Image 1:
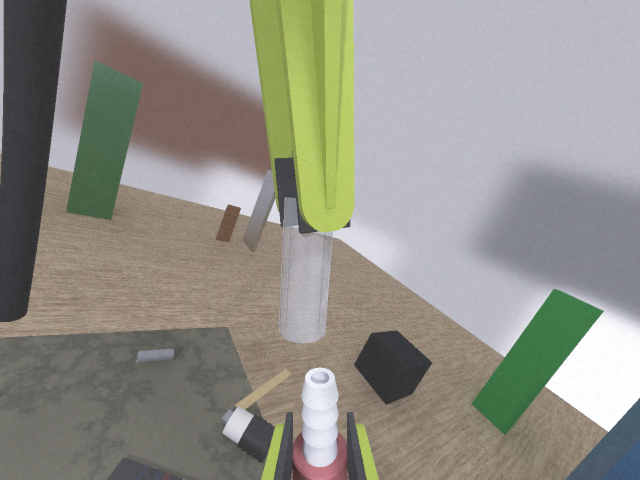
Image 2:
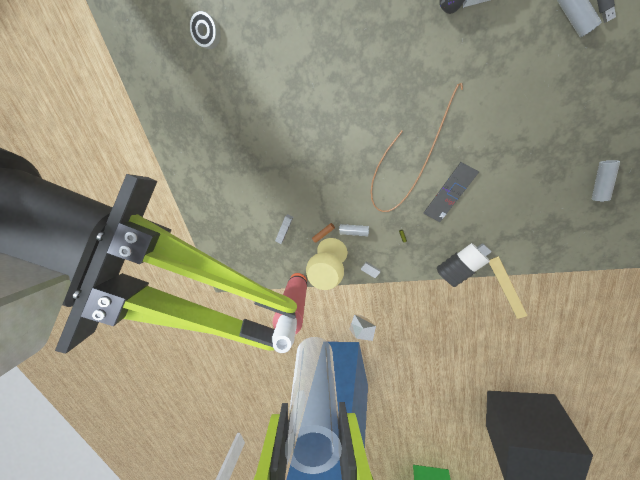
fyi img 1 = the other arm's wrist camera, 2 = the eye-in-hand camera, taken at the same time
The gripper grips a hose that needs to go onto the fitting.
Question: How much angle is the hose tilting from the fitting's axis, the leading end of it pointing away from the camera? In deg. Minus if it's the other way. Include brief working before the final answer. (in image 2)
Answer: If it were straight, the hose would be seen about 29° from end-on
It's seen about 34° from end-on
Its rear end leans 34 - 29 = 5° farther from the camera, so its leading end points closer to the camera
So: -5
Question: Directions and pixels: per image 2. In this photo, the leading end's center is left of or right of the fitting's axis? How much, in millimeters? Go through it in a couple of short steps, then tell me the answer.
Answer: Leading end at [314, 352], fitting at [281, 344]
Gap along the axis ≈ 7.9 mm
Pushed straight on, it lands at [314, 345]
Its miss has a component of 32.6 px right
Scale that way ≈ 1.74 px/mm
Offset = 32.6 / 1.74 = 18.7 mm
So: Right, 18.7 mm
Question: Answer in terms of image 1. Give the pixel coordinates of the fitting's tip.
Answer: [320, 377]
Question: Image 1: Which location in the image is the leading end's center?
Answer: [302, 330]
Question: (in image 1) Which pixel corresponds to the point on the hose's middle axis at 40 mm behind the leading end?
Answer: [307, 234]
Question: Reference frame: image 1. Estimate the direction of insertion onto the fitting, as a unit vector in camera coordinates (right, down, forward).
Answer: [0.00, 0.98, 0.17]
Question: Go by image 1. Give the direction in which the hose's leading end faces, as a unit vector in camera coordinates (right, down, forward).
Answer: [-0.07, 0.99, 0.15]
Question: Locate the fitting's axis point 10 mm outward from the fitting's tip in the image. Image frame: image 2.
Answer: [279, 353]
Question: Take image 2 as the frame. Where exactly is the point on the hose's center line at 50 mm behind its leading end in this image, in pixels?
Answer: [313, 439]
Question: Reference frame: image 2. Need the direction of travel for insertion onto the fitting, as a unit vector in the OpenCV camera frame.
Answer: [-0.02, -0.10, 1.00]
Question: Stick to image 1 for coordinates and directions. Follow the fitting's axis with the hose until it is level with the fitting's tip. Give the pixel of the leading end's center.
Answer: [302, 348]
